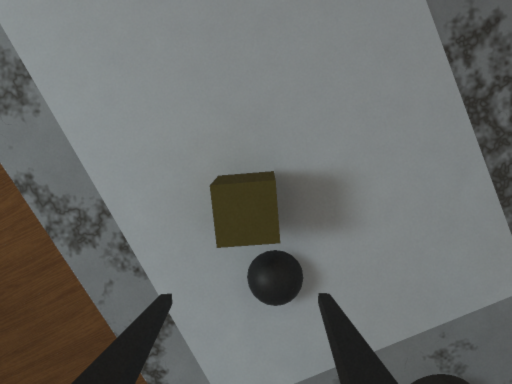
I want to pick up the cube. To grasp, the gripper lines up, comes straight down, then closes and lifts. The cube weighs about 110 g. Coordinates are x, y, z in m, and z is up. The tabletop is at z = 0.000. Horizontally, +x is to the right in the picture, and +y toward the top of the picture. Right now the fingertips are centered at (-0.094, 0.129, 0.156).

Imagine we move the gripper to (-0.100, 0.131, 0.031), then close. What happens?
It's held firmly, and lifts cleanly.

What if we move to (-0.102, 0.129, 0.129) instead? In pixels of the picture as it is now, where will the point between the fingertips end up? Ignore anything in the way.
(232, 273)

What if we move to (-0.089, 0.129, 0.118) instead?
(256, 265)

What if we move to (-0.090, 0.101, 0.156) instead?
(252, 350)

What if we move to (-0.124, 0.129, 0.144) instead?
(185, 285)

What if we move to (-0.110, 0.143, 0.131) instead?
(216, 249)

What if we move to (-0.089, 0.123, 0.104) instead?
(257, 265)

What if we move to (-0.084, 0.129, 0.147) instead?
(264, 289)

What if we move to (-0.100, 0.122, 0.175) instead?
(226, 334)
